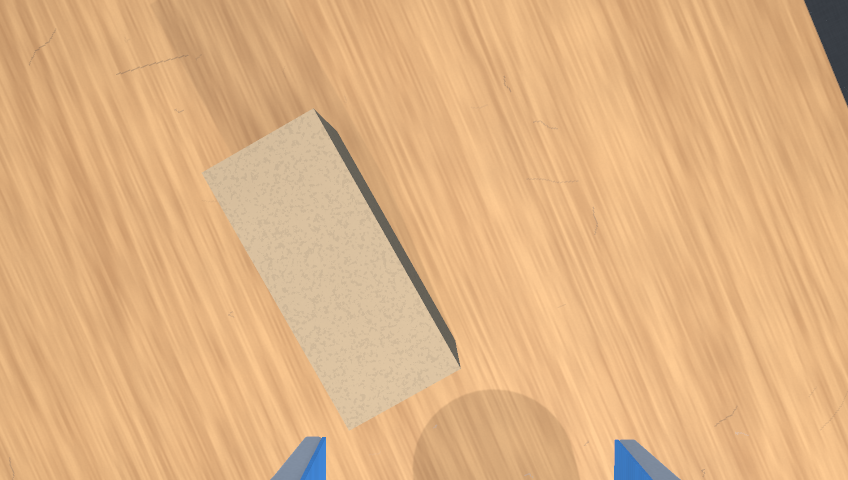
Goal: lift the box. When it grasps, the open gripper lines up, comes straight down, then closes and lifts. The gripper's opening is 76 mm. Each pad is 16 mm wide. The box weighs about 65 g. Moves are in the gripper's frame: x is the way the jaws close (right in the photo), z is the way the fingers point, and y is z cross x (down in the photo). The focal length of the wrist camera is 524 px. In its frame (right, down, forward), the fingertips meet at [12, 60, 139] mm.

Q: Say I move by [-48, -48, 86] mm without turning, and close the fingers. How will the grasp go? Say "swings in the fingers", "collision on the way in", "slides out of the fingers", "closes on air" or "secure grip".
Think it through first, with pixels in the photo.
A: Open fingertips: [254, 261] and [431, 261]
Their height above the table: 20 mm
Way in: clear.
The fingers overlap it by 28 mm from their tips.
Width at the pads: 63 mm
Once gripped, the pads press on it about 20° from head-on.
Weight: about 65 g
Center of mass: [342, 265], 2 mm horizontally from the middle of where it's gripped
The pads can hold that.
Answer: secure grip

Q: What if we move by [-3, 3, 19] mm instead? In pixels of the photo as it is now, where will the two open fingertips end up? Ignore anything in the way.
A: [328, 444] and [580, 446]

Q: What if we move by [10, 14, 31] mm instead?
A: [376, 464] and [612, 466]

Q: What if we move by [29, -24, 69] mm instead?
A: [434, 325] and [627, 326]

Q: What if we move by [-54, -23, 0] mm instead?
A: [124, 377] and [410, 379]

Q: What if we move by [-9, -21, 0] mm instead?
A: [292, 386] and [580, 389]

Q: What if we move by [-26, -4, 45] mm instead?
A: [279, 394] and [495, 396]

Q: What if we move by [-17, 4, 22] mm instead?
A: [286, 445] and [533, 447]
